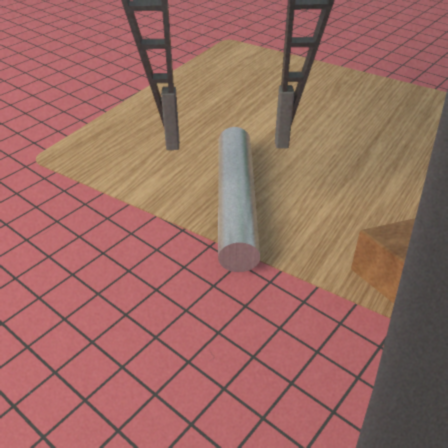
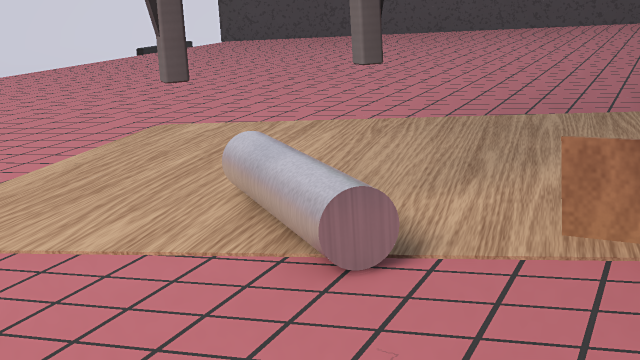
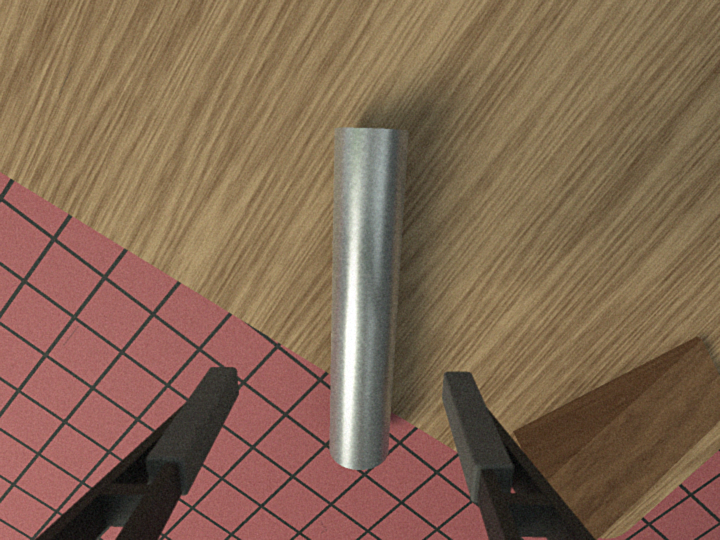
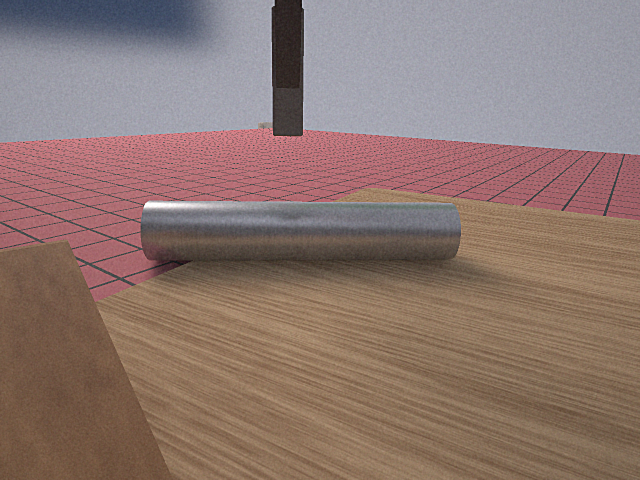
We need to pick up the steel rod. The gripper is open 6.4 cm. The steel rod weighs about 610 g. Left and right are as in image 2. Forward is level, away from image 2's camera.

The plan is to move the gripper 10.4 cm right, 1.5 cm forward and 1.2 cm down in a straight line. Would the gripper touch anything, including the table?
No.
